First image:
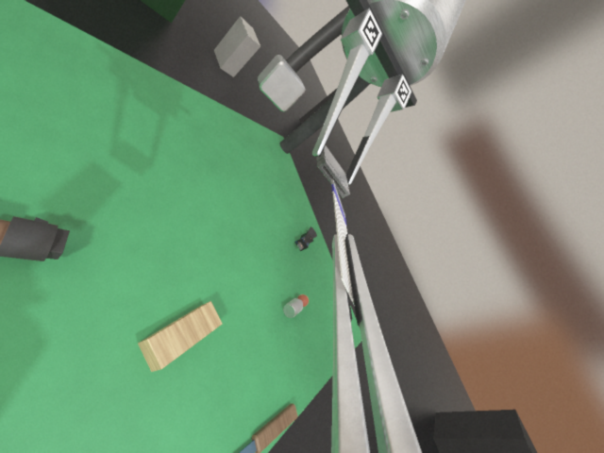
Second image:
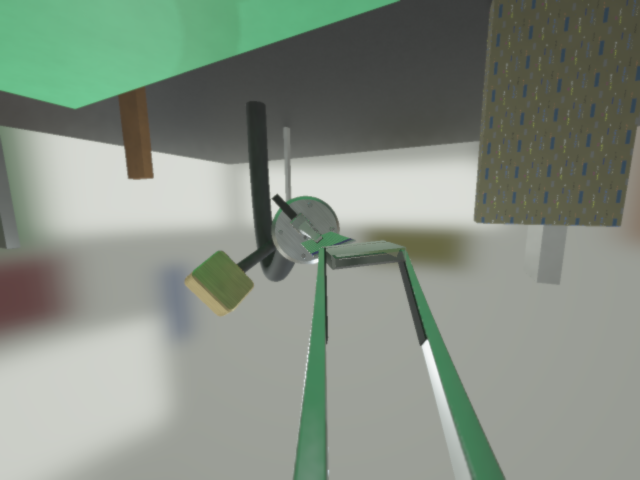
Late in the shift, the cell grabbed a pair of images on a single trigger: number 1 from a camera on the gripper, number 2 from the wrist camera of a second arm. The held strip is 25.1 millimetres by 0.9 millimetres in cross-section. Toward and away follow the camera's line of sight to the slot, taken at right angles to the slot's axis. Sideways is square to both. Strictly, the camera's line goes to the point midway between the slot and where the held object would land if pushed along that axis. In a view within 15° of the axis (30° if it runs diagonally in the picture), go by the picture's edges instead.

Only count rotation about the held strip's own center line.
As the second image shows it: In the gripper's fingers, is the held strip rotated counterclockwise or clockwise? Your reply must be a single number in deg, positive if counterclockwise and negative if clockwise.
-23
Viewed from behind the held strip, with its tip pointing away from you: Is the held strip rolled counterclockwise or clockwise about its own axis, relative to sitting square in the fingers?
Counterclockwise
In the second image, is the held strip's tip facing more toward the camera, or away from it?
Toward
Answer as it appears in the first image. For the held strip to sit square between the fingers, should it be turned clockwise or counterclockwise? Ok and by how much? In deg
23° clockwise
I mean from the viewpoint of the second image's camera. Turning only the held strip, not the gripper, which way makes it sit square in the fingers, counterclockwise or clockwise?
Counterclockwise
